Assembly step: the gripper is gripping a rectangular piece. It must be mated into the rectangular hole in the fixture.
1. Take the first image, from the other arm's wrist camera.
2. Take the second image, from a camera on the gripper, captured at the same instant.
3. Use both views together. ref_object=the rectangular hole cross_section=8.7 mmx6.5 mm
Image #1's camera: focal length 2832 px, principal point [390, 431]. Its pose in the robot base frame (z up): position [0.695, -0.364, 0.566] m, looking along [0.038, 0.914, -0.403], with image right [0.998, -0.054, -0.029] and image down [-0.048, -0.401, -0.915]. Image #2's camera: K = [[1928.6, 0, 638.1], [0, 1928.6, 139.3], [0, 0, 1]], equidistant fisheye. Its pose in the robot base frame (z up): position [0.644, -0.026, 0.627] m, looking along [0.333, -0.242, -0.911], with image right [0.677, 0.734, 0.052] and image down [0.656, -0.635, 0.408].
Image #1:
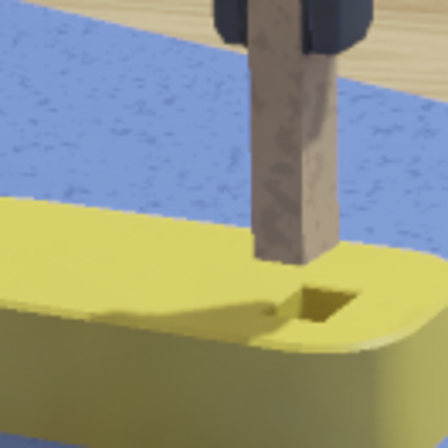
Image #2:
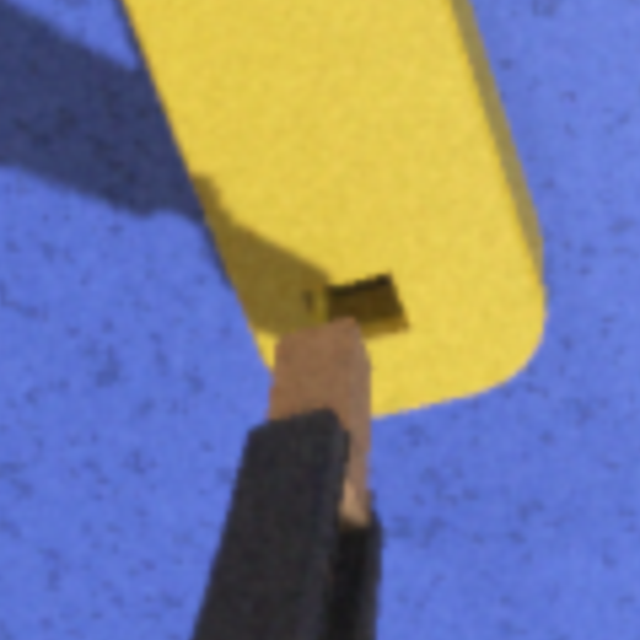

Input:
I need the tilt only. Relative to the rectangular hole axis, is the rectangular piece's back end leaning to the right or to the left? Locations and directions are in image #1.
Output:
right
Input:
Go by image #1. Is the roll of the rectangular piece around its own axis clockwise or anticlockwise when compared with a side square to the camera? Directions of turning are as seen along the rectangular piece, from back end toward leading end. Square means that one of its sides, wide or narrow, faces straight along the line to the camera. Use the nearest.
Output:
clockwise
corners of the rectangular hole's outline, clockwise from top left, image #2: [303, 295], [389, 273], [409, 330], [325, 351]
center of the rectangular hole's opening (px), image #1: [311, 302]
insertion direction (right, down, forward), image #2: [-0.05, -0.41, 0.91]
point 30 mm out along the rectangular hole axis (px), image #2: [329, 488]
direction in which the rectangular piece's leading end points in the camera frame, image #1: [0.00, 0.93, 0.36]
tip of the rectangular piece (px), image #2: [324, 351]
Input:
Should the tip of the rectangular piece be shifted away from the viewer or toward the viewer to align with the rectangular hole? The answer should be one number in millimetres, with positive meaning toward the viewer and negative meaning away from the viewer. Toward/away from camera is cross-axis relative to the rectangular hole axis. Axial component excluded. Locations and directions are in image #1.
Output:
-2
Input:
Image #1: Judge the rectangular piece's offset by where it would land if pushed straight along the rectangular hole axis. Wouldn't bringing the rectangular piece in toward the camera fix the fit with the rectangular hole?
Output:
No
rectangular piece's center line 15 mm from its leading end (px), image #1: [293, 102]
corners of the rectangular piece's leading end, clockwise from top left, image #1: [252, 259], [288, 237], [338, 244], [303, 266]
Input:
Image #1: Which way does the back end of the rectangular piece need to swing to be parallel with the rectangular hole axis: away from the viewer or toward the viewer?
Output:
toward
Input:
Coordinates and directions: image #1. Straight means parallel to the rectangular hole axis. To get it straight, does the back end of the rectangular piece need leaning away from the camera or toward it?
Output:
Toward the camera
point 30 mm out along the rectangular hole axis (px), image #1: [298, 7]
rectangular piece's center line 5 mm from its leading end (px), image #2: [322, 378]
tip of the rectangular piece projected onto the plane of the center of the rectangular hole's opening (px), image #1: [298, 311]
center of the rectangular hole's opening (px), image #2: [356, 313]
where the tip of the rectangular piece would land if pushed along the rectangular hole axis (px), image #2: [330, 318]
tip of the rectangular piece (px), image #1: [296, 252]
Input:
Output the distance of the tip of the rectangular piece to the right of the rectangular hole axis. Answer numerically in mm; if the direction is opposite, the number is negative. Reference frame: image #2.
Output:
-2
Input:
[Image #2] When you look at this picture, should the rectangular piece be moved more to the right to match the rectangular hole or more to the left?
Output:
right
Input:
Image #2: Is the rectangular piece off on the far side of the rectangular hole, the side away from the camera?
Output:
Yes
